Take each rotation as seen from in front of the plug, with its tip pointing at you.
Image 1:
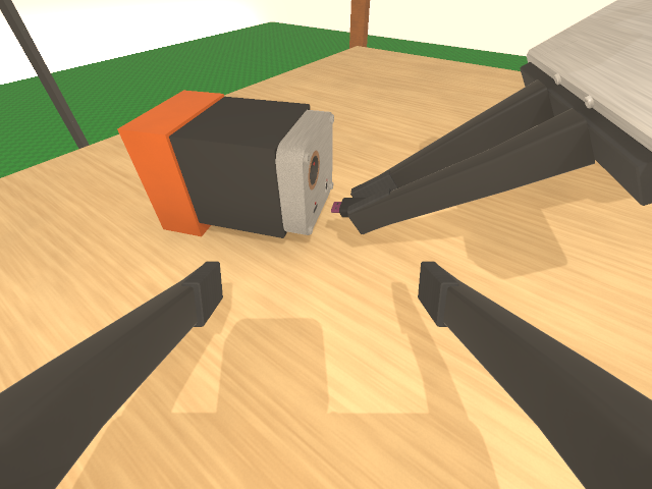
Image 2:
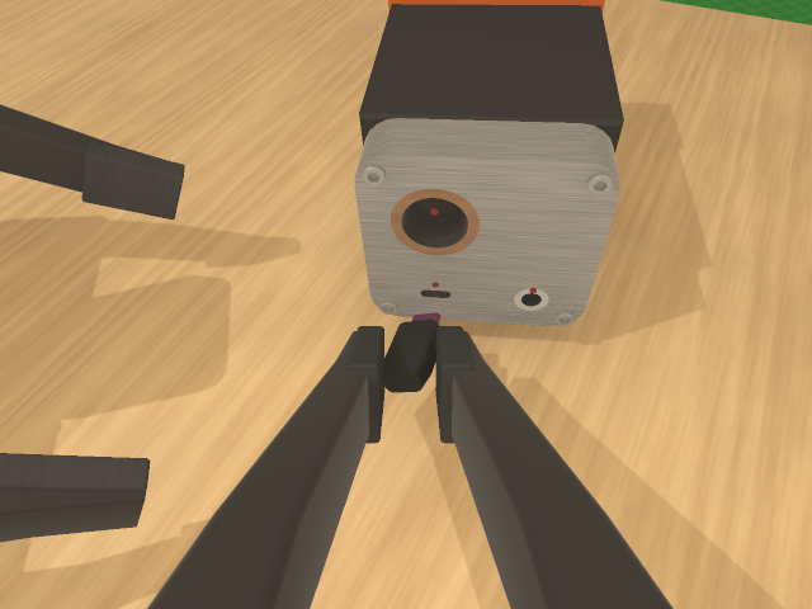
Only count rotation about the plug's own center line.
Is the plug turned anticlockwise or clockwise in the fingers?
clockwise
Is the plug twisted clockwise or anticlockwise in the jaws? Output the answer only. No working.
clockwise
